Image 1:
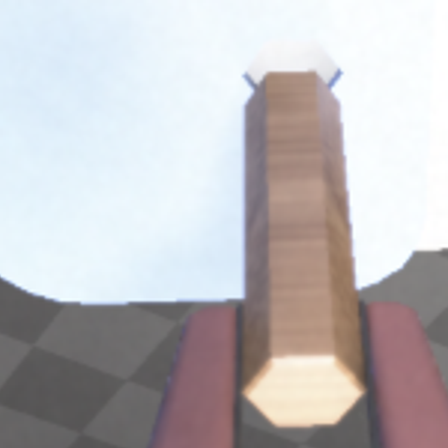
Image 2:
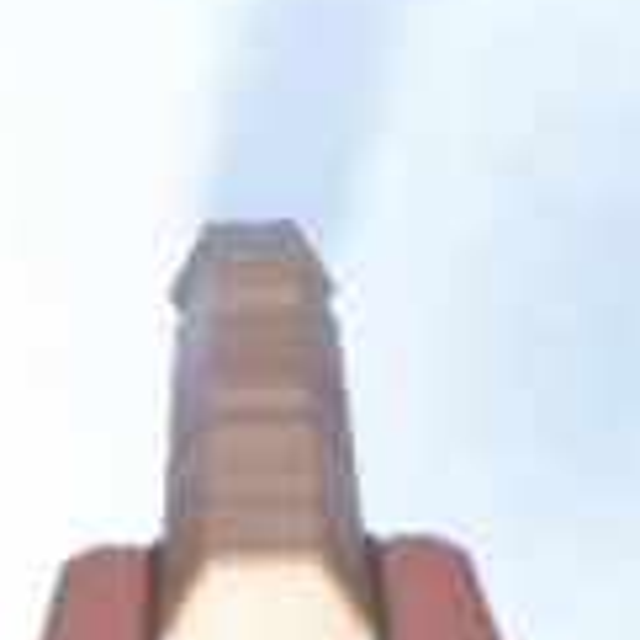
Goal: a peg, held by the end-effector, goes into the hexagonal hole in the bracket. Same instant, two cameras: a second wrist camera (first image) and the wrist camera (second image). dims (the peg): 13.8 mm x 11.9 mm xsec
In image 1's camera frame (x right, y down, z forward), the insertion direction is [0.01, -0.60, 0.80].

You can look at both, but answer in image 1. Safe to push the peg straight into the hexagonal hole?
Yes. It's lined up and straight, so guide it straight in.
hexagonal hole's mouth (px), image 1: [292, 74]
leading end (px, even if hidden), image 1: [292, 101]
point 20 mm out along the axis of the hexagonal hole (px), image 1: [296, 171]
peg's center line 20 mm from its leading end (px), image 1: [296, 203]
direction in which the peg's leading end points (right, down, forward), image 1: [0.01, -0.59, 0.80]
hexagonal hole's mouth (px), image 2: [251, 292]
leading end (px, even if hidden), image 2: [255, 322]
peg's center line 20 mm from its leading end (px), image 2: [259, 432]
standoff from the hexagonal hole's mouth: 6.1 mm
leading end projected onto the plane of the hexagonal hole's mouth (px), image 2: [254, 293]
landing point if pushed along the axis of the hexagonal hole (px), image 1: [291, 74]
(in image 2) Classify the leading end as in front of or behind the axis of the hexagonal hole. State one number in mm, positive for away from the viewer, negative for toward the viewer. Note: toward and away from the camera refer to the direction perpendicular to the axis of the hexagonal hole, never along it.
0.1
